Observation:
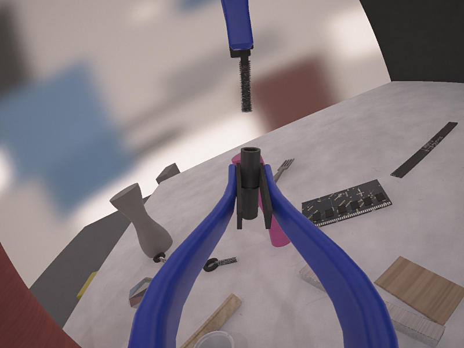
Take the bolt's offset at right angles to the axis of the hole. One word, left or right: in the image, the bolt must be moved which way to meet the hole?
right

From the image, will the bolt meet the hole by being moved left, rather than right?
No

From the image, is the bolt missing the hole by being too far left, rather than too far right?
Yes

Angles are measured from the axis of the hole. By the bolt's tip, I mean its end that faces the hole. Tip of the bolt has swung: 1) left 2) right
2

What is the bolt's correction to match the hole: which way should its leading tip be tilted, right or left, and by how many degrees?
Left, 2.8 degrees
